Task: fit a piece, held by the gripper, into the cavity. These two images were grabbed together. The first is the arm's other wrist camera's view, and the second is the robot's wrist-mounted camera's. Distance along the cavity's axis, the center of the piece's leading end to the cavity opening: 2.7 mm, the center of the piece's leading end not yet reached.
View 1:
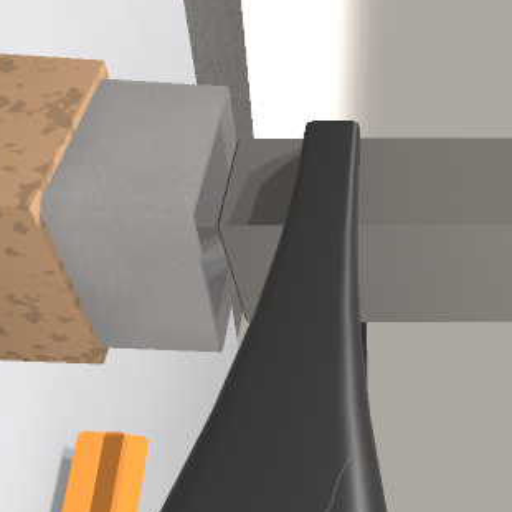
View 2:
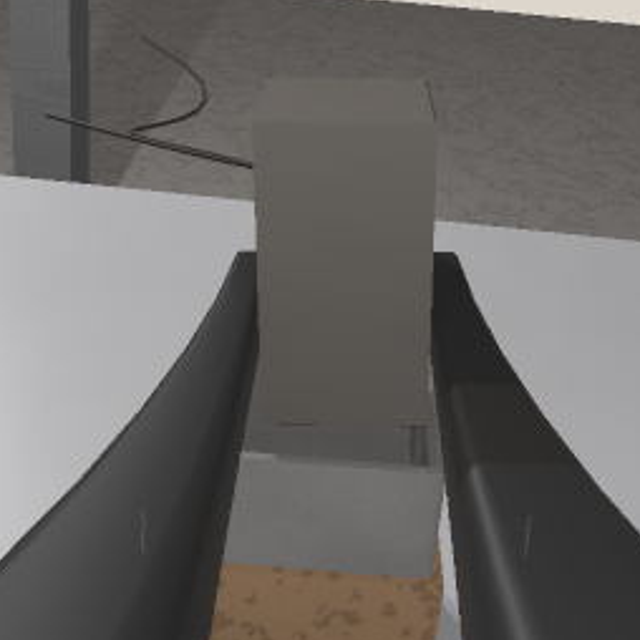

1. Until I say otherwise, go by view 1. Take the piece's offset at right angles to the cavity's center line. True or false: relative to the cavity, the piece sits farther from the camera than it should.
True
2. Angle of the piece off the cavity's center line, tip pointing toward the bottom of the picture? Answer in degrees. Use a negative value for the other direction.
3
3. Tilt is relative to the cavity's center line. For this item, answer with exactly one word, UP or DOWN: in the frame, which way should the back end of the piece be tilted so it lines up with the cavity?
DOWN
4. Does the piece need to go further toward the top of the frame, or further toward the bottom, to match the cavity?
Further toward the top
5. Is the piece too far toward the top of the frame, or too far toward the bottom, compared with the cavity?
Too far toward the bottom
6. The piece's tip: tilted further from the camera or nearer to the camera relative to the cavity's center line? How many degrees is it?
Further, 4°
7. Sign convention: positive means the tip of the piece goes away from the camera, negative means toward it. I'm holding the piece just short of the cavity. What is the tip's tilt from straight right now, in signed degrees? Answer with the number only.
4
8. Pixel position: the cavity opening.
(224, 223)
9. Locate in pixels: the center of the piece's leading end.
(241, 233)
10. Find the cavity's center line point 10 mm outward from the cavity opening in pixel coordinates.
(283, 226)
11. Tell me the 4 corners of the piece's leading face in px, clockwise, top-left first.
(237, 142), (260, 238), (245, 319), (216, 225)
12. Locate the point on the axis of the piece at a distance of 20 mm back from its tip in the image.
(356, 232)
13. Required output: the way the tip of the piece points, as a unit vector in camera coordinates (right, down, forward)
[-1.00, 0.00, 0.00]
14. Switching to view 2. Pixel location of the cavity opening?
(332, 397)
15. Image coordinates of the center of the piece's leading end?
(345, 386)
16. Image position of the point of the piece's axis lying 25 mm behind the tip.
(346, 252)
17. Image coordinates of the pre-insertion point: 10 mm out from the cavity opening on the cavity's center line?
(337, 346)
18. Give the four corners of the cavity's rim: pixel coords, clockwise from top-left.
(249, 345), (420, 359), (430, 460), (228, 443)
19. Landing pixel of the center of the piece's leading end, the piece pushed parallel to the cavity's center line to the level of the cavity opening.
(344, 400)
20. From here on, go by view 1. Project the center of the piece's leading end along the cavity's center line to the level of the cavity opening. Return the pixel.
(225, 232)
